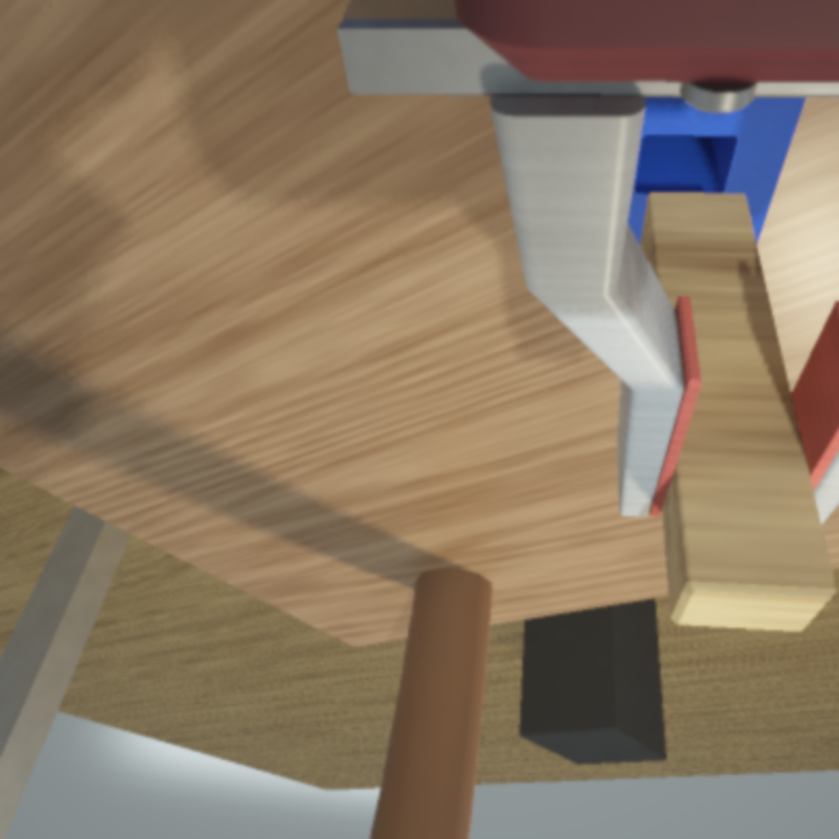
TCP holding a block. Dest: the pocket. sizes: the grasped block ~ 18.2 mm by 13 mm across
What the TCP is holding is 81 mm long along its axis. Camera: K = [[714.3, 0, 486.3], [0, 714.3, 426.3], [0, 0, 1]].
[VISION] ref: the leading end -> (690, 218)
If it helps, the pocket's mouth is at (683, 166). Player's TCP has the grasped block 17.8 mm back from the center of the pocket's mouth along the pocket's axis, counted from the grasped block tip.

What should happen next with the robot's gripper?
It's lined up and straight, so guide it straight in.
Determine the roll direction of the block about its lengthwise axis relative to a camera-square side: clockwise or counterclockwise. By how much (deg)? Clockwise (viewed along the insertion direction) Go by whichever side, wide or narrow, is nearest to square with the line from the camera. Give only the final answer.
clockwise, 17 degrees
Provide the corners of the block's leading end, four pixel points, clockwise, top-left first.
(652, 193), (740, 194), (726, 242), (643, 240)
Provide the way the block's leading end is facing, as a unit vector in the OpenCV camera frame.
[0.07, -0.80, 0.59]
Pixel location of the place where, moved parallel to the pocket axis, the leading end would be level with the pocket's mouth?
(682, 165)
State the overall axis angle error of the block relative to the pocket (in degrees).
0 degrees
